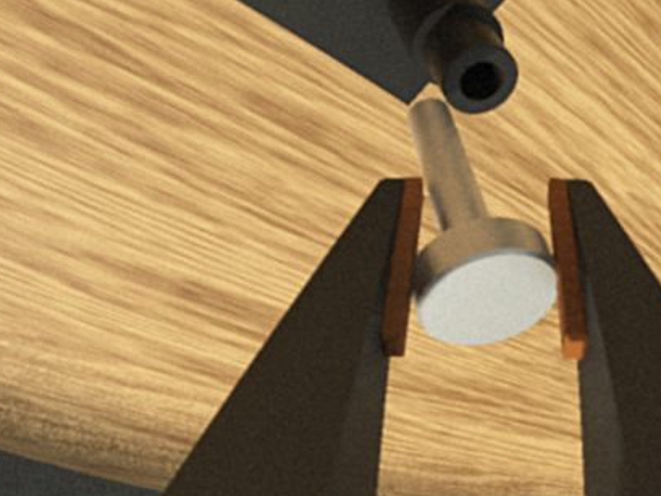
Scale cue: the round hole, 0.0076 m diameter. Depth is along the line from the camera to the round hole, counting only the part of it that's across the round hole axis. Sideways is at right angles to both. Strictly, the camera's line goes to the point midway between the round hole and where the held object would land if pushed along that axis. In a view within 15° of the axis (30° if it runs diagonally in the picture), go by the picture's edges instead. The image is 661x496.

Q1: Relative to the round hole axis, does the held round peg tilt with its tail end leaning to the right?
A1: no
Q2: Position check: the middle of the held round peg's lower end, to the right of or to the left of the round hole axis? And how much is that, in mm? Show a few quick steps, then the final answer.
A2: Tip at (427, 113), round hole at (481, 81)
Gap along the axis ≈ 3.9 mm
Pushed straight in, it lands at (421, 100)
Its miss has a component of 61.7 px to the left
Scale that way ≈ 6.08 px/mm
Offset = 61.7 / 6.08 = 10.1 mm
Final answer: left, 10.1 mm
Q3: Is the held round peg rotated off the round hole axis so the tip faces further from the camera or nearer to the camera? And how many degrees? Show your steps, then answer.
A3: If it were straight, the held round peg would be seen about 35° from end-on
It's seen about 37° from end-on
Its tail end leans 37 - 35 = 2° further from the camera, so its tip points nearer to the camera
Final answer: nearer, 2°
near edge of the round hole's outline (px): (472, 64)
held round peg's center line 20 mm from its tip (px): (455, 196)
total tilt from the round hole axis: 5°
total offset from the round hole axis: 10.4 mm
